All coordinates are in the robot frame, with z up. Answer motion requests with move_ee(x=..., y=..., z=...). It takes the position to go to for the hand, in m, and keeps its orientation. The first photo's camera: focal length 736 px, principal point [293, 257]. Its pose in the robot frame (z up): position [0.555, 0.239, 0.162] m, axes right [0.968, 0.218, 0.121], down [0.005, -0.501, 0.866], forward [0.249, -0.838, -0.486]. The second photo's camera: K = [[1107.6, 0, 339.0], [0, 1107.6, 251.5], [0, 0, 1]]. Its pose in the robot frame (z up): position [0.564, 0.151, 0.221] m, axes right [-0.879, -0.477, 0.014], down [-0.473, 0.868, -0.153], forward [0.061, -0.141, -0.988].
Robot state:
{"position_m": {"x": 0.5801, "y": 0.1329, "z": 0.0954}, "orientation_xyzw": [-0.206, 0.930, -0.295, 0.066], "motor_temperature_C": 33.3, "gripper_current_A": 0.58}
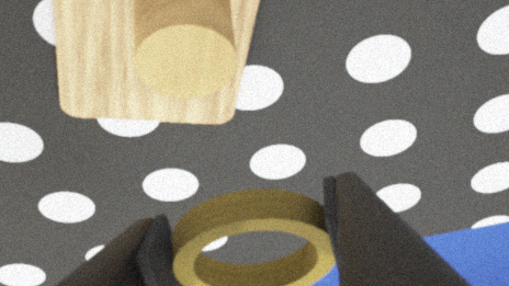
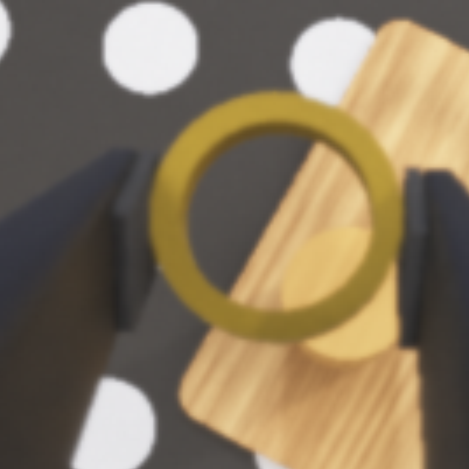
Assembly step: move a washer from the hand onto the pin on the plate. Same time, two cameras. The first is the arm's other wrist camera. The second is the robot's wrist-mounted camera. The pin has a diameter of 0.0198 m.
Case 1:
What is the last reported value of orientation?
[-0.206, 0.930, -0.295, 0.066]
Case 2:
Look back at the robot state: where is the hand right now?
{"x": 0.5801, "y": 0.1329, "z": 0.0954}
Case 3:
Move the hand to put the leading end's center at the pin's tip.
move_ee(x=0.5709, y=0.1315, z=0.0553)
